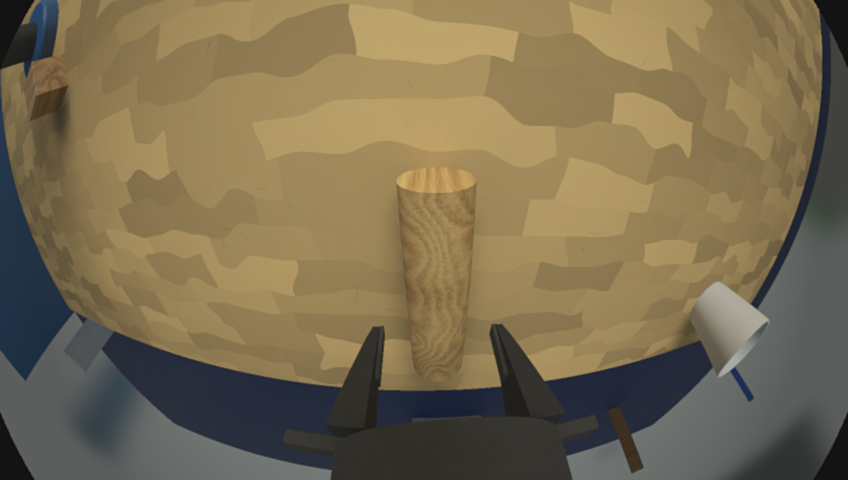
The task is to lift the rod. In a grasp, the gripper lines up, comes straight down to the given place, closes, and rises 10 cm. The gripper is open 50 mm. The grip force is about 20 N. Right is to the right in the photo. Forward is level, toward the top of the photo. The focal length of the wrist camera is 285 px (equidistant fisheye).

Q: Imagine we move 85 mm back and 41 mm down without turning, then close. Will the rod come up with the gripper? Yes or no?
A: No

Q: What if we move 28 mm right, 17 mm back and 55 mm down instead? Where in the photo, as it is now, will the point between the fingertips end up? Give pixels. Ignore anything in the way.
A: (474, 282)

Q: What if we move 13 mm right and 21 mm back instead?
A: (460, 355)

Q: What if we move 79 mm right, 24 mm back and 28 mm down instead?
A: (555, 313)

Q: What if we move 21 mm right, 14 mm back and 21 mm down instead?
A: (472, 318)

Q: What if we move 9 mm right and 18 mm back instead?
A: (455, 351)

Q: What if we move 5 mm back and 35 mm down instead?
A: (434, 291)

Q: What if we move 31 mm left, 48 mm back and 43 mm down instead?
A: (386, 330)
